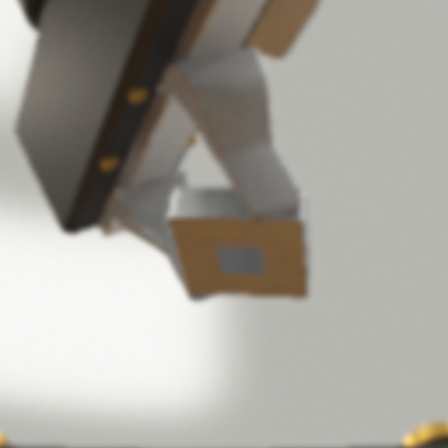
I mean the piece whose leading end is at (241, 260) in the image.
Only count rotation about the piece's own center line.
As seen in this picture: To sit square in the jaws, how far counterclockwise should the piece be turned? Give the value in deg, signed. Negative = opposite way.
-28

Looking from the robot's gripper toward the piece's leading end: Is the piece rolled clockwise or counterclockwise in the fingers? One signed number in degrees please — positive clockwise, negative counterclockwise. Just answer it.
28

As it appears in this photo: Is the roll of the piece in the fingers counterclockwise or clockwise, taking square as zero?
Counterclockwise

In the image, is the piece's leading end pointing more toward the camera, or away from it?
Toward

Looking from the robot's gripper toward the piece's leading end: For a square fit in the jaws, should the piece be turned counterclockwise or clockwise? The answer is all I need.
Counterclockwise
